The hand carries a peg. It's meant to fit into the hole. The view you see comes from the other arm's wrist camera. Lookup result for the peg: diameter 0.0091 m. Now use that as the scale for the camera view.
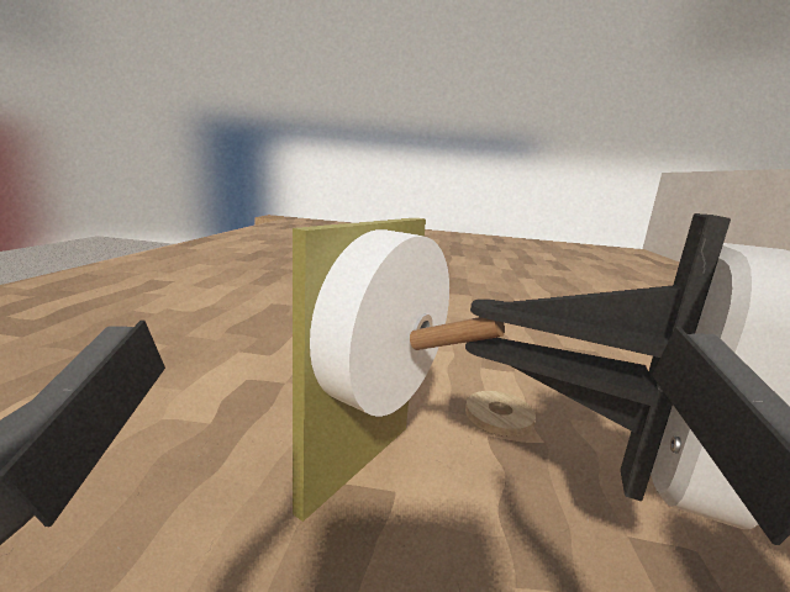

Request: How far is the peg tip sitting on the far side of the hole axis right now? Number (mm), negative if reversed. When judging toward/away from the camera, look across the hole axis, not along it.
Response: -10.4
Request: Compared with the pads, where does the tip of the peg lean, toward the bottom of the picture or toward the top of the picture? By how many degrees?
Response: 25° down
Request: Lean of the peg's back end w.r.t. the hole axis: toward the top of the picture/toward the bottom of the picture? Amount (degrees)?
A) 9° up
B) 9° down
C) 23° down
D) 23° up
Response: D
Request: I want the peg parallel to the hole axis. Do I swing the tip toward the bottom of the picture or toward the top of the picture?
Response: Up
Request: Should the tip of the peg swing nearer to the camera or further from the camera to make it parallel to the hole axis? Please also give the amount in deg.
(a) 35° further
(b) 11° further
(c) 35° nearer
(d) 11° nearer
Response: d
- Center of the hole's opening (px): [424, 332]
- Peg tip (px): [415, 340]
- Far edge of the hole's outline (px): [428, 333]
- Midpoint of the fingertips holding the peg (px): [469, 324]
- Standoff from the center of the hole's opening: 2.1 mm
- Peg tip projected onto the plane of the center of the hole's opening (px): [411, 338]
